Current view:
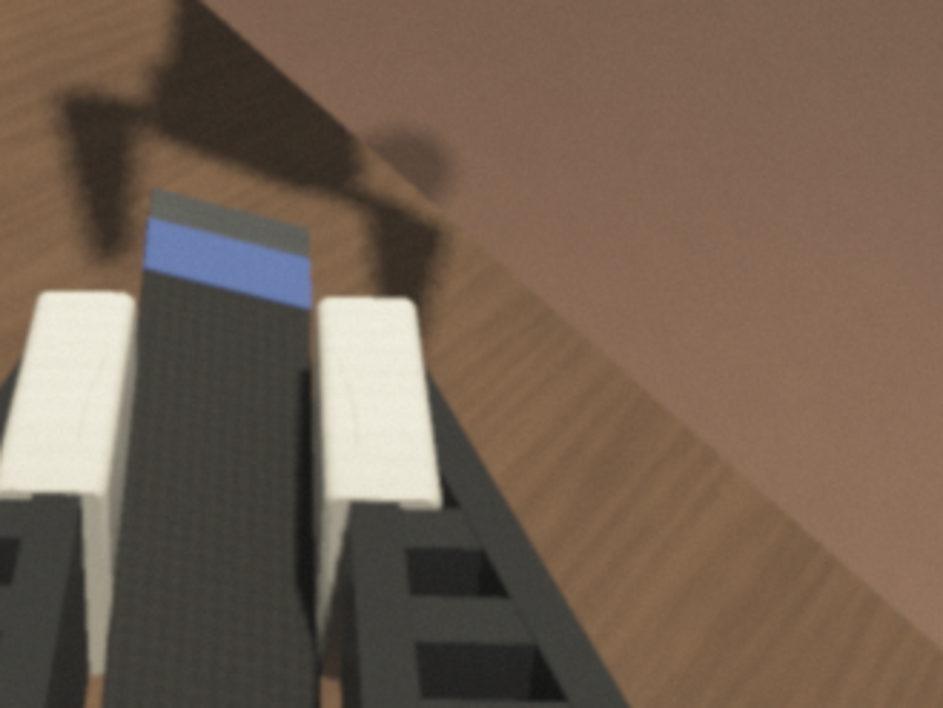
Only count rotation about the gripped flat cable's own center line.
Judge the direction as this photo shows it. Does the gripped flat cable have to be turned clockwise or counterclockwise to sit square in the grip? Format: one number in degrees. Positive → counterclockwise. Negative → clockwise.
+19

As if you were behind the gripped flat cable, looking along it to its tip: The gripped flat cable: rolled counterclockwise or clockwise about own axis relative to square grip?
Clockwise

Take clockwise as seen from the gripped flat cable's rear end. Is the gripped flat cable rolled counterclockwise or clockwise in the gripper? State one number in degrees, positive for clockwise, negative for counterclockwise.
+19
